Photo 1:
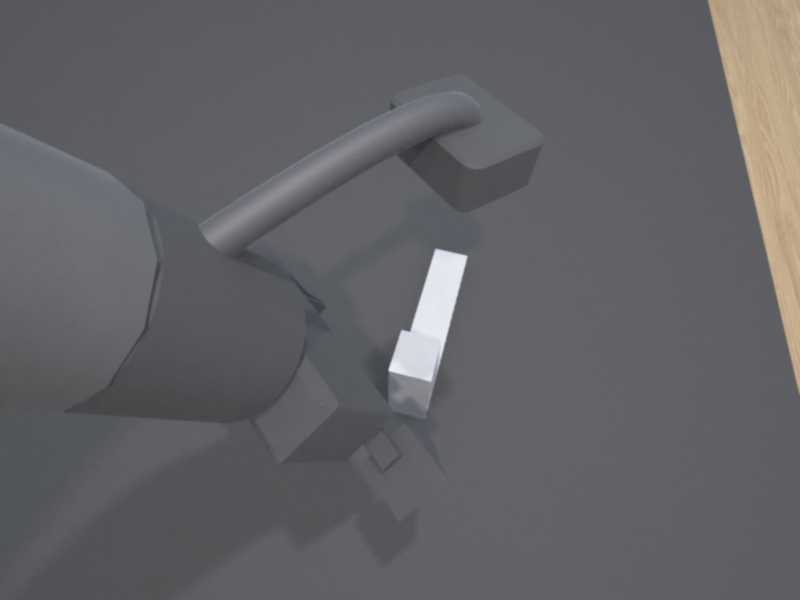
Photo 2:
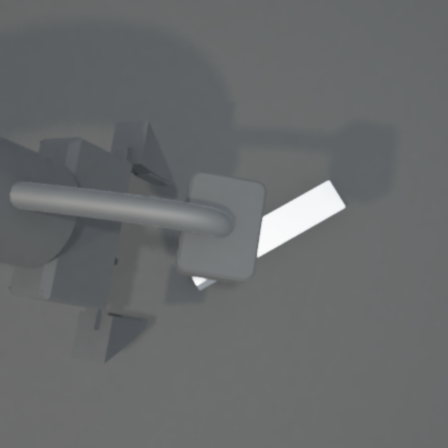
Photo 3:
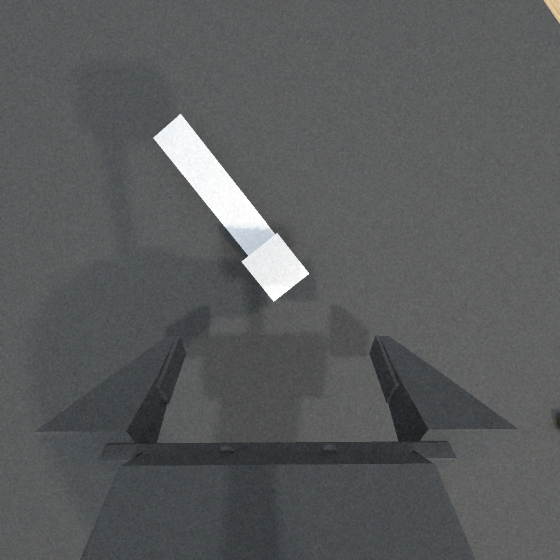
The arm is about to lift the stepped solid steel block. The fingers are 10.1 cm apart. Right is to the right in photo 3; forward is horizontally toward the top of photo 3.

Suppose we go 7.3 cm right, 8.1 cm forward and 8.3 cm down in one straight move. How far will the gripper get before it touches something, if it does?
About 6.0 cm
